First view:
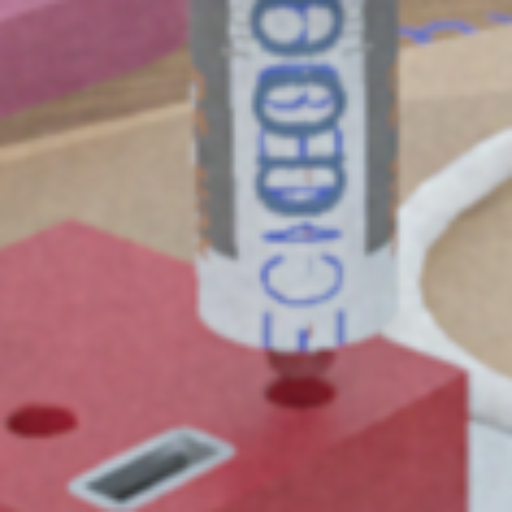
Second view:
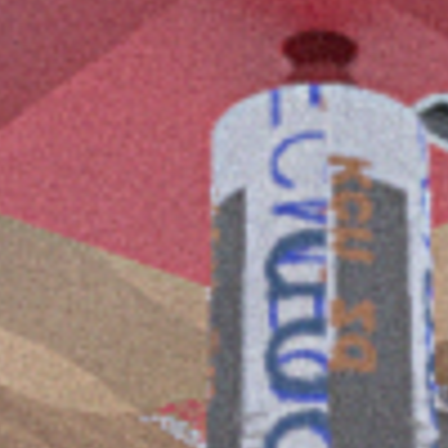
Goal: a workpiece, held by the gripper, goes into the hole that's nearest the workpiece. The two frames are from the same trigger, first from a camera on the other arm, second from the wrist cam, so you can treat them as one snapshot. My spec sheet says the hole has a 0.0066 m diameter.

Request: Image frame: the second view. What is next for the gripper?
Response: It's lined up and straight, so push it straight in.
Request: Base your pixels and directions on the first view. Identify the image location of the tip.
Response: (300, 362)
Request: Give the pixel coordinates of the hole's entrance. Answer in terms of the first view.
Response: (301, 390)
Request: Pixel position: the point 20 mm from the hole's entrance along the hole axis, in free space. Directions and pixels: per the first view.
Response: (297, 191)
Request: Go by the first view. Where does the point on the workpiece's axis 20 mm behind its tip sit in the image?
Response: (296, 161)
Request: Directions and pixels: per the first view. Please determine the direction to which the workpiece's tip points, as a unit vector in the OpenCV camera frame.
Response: [0.02, 0.91, 0.42]
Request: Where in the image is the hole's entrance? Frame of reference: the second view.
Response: (319, 54)
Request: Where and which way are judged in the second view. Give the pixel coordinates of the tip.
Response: (320, 83)
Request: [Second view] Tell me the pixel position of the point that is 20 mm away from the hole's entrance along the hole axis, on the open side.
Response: (321, 262)
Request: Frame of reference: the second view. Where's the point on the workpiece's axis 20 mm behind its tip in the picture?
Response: (321, 294)
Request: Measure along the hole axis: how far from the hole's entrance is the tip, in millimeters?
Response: 3 mm
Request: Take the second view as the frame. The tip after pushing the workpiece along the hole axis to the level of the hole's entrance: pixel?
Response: (319, 54)
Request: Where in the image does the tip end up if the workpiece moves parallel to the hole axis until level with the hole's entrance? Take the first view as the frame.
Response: (301, 390)
